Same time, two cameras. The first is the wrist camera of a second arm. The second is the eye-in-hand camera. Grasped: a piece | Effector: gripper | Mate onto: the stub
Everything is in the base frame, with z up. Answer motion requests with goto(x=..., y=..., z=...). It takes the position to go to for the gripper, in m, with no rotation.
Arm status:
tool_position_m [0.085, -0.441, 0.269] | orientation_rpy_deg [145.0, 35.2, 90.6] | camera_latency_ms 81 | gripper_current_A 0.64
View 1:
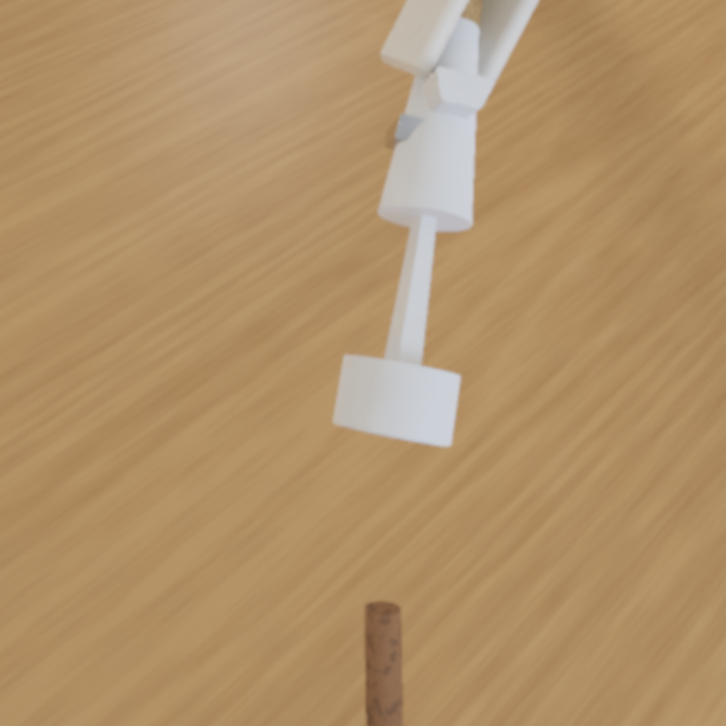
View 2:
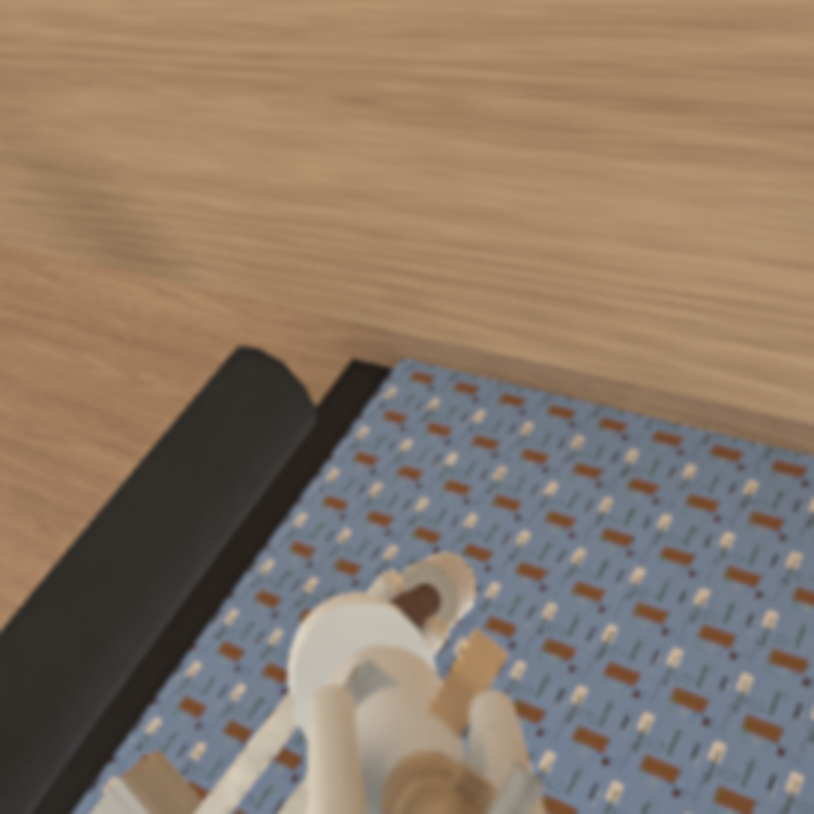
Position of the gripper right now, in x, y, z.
[0.085, -0.441, 0.269]

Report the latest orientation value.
[145.0, 35.2, 90.6]
